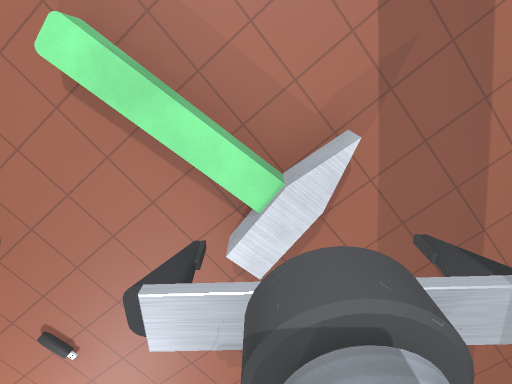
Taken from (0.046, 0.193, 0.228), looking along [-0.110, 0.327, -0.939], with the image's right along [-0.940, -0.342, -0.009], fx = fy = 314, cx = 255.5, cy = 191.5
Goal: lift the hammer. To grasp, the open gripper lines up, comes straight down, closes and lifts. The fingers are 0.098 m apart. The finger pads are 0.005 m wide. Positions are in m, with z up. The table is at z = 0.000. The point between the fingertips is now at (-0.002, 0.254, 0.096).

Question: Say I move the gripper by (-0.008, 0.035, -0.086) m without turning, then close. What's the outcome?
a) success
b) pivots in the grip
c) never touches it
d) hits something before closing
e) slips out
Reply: b
